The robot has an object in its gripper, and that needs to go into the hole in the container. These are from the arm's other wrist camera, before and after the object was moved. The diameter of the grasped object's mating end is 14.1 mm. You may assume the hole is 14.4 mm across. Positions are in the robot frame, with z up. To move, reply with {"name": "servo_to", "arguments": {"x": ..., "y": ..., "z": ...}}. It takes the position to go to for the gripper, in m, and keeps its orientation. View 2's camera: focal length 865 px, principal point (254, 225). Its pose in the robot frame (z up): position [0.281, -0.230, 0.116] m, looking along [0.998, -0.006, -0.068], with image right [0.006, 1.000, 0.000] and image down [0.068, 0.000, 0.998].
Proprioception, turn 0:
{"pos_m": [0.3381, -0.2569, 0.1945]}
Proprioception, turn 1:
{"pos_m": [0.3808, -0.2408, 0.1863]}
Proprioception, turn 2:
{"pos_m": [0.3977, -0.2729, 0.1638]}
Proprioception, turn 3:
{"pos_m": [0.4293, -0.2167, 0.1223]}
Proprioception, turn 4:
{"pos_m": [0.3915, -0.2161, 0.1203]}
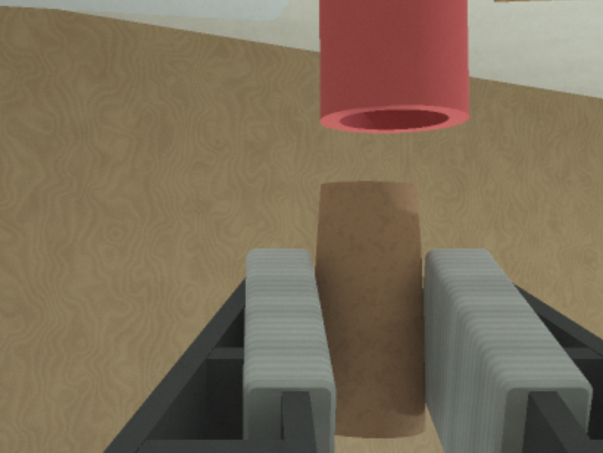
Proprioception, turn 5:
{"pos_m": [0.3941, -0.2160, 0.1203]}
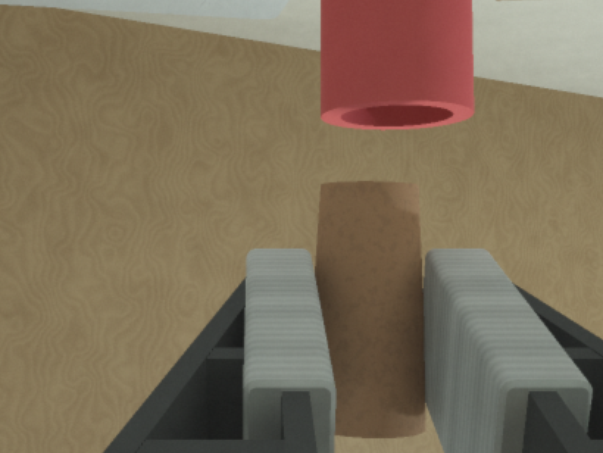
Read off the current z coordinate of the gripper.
0.1203 m
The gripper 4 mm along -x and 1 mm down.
{"name": "servo_to", "arguments": {"x": 0.3901, "y": -0.2160, "z": 0.1193}}
